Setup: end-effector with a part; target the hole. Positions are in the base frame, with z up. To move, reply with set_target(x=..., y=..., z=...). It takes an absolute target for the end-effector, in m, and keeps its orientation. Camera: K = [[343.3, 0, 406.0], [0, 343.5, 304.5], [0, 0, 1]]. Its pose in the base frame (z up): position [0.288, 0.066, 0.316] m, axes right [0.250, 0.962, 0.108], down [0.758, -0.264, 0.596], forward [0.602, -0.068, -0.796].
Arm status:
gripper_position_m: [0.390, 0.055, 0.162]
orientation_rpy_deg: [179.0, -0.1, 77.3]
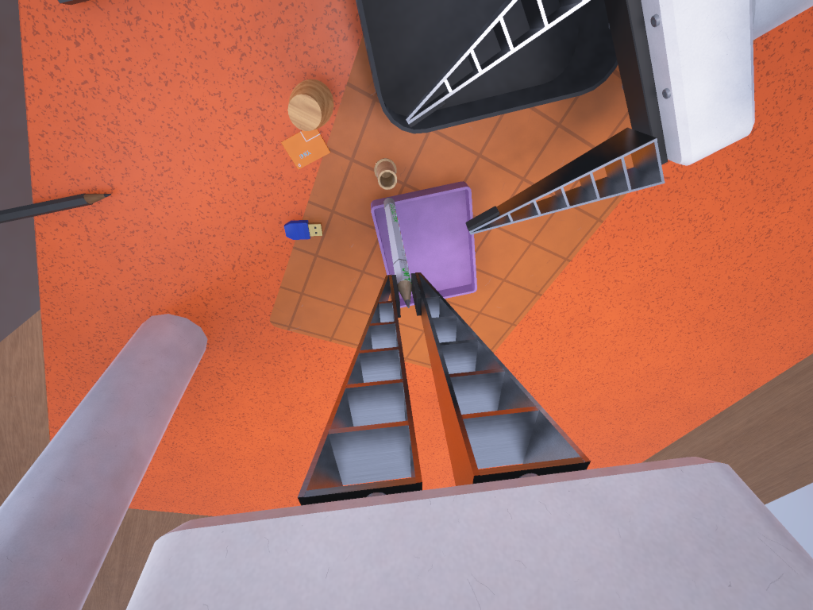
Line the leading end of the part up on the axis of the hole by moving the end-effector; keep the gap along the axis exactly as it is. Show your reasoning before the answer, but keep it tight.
Now at [0.390, 0.055, 0.162]
Move by [-0.016, 0.004, 0.000]
x: 0.390 - 0.016 = 0.374
y: 0.055 + 0.004 = 0.059
z: 0.162 + 0.000 = 0.162
Answer: set_target(x=0.374, y=0.059, z=0.162)
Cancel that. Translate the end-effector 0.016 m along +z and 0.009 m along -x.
set_target(x=0.381, y=0.055, z=0.178)
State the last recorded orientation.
[179.0, -0.1, 77.3]
